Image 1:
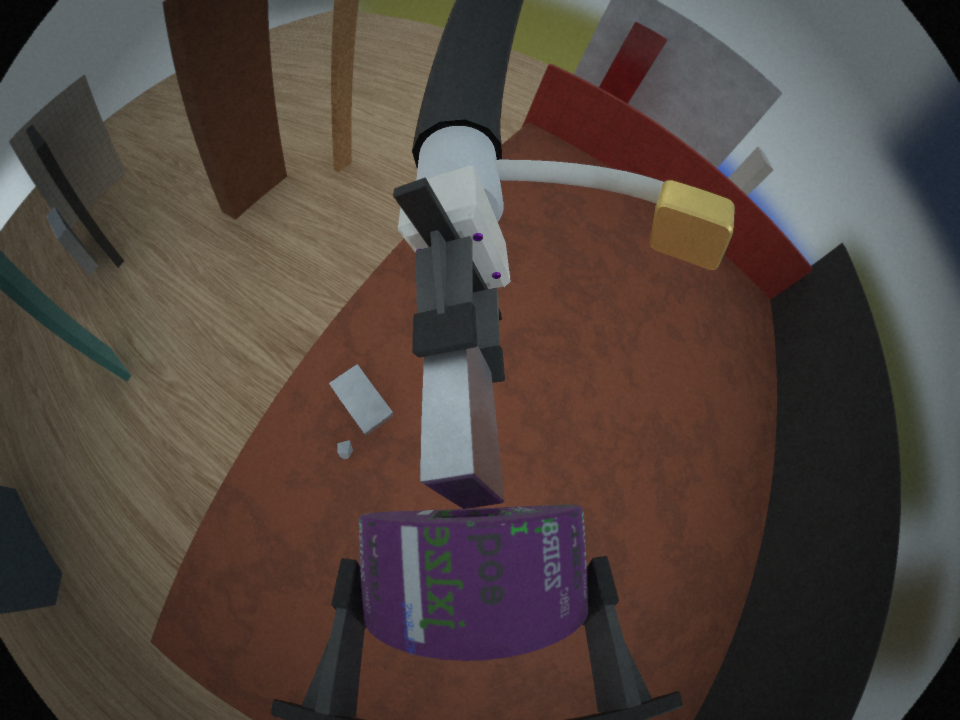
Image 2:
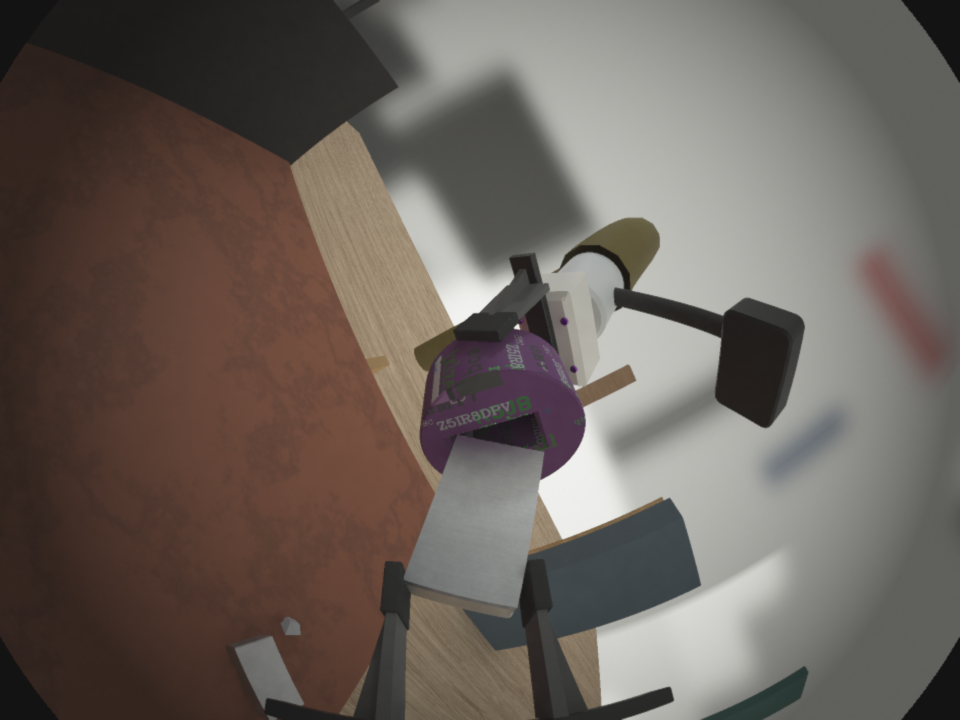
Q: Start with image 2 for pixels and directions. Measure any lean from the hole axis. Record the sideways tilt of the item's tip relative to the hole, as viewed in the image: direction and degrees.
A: Right, 17°
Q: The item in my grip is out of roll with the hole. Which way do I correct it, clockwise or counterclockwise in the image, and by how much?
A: Counterclockwise, by 21°.
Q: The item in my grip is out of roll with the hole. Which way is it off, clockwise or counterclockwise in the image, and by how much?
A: Clockwise, by 21°.
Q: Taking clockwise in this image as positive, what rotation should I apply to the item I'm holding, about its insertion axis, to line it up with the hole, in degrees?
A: -21°
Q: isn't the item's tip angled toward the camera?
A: yes
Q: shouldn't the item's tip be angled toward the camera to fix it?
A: no
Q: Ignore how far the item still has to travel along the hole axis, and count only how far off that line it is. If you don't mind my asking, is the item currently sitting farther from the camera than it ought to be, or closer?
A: farther
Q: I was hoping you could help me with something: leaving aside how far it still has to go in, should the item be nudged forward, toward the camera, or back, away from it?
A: forward
